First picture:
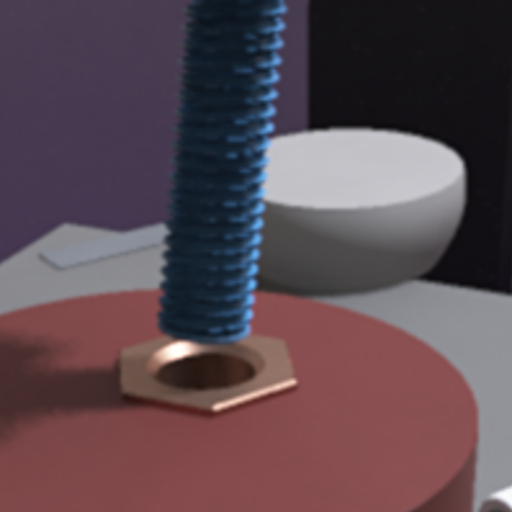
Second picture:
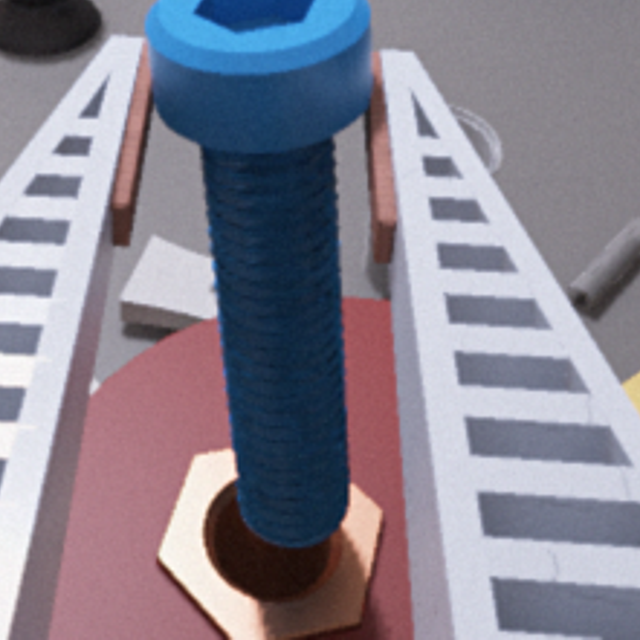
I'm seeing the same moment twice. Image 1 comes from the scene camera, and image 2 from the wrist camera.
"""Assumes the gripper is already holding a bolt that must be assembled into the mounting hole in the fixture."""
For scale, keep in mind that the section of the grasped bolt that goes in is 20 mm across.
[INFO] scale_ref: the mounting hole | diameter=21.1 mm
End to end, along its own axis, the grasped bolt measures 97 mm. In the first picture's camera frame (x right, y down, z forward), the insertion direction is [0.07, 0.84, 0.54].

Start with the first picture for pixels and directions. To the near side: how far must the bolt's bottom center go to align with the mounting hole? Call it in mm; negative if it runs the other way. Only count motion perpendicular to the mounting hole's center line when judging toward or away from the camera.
-3.4
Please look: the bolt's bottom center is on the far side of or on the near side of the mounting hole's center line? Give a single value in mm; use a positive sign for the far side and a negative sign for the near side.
-3.4
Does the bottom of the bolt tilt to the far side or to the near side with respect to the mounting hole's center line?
Near side
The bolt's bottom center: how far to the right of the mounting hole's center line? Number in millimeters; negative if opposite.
-0.4
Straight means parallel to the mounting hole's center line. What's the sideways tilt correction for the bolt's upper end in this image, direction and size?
Left, 7°
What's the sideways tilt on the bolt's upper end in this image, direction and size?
Right, 7°
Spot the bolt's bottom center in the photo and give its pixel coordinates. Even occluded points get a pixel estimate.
(202, 330)
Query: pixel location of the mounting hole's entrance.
(205, 364)
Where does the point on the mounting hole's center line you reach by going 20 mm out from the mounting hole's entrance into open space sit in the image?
(203, 275)
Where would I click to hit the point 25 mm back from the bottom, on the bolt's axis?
(214, 211)
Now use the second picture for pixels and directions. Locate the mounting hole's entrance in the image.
(272, 532)
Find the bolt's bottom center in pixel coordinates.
(294, 499)
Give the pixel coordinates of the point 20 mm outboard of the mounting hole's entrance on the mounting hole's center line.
(277, 461)
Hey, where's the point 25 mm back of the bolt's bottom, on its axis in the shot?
(286, 392)
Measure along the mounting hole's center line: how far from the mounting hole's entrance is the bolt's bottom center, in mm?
9.4 mm
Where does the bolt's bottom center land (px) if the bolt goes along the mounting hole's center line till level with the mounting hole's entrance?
(291, 532)
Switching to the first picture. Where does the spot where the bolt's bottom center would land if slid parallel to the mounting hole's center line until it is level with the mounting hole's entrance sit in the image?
(203, 371)
